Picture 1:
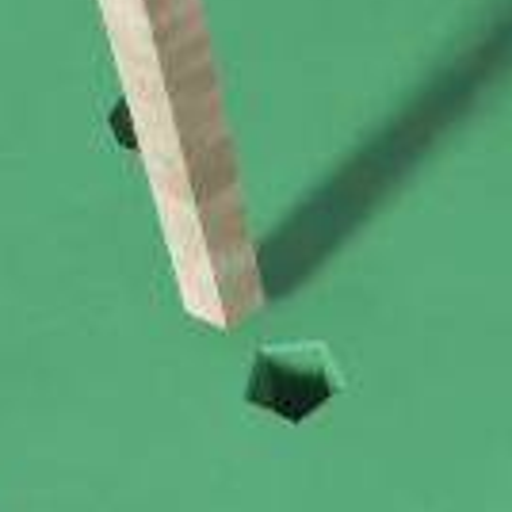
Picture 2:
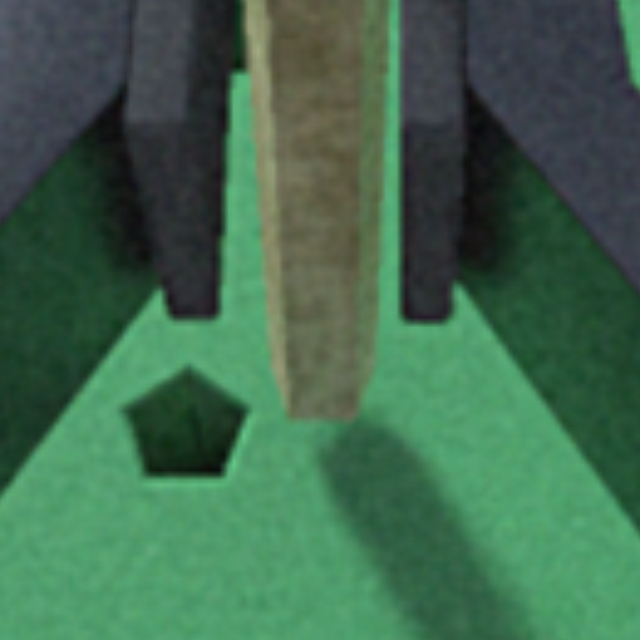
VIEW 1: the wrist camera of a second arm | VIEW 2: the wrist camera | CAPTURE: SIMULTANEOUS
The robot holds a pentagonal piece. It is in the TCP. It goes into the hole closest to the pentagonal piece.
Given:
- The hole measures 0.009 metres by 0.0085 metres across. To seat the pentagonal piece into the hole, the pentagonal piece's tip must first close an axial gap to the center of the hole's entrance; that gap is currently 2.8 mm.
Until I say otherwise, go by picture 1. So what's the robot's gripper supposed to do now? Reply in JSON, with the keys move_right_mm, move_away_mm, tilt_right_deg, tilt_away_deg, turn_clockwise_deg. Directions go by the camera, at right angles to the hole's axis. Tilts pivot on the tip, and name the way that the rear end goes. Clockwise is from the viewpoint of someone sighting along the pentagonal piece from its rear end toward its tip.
{"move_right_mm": 4.4, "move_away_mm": -9.4, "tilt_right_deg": -1, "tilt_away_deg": -1, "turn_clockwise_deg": -1}
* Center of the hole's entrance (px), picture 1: (293, 379)
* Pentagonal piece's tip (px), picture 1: (225, 297)
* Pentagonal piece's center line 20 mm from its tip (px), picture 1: (188, 145)
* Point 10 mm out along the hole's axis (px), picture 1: (279, 314)
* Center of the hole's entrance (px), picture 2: (186, 429)
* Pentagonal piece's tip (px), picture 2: (323, 379)
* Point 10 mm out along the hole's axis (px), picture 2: (173, 373)
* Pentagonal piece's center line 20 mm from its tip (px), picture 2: (320, 254)
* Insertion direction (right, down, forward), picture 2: [0.00, 0.61, 0.79]
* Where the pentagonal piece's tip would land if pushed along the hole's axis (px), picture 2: (324, 394)
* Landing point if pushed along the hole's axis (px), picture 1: (230, 315)
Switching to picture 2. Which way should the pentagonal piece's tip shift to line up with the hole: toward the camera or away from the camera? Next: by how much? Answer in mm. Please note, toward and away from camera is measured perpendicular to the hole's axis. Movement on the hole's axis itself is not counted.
1 mm toward
